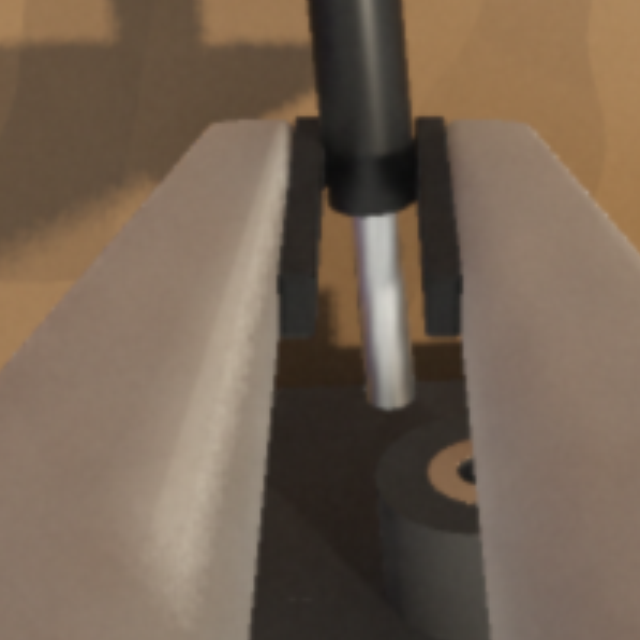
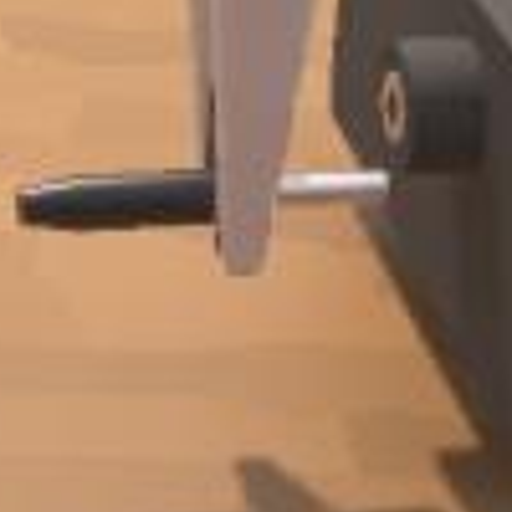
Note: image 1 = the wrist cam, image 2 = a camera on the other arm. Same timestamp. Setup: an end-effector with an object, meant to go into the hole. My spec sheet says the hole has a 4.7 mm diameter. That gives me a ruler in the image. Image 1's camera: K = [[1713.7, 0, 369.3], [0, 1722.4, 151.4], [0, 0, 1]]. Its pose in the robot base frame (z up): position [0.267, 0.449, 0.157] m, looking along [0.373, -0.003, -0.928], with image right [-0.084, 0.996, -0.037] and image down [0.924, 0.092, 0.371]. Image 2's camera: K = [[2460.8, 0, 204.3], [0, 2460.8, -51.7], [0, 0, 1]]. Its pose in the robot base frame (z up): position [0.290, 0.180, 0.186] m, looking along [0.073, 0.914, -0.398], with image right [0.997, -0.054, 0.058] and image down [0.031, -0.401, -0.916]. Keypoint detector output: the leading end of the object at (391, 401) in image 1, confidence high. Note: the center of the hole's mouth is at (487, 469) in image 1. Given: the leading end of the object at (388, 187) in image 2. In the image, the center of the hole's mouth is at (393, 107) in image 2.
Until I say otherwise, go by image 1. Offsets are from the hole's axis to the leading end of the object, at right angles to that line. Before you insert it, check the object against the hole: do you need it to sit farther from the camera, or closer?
Closer
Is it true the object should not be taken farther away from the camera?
Yes
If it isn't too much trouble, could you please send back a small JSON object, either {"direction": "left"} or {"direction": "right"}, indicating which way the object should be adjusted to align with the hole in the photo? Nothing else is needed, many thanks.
{"direction": "right"}
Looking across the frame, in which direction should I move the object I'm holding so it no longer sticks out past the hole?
To the right.
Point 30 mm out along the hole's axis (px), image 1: (466, 104)
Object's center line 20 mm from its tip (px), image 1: (370, 174)
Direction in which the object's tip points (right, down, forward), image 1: [0.09, 0.92, 0.38]
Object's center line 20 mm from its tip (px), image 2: (235, 195)
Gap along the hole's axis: 2 mm
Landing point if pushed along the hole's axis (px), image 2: (404, 186)
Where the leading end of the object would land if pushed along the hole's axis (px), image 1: (393, 425)
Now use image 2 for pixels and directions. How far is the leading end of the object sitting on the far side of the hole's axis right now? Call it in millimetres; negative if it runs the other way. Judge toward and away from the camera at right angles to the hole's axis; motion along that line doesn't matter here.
-3
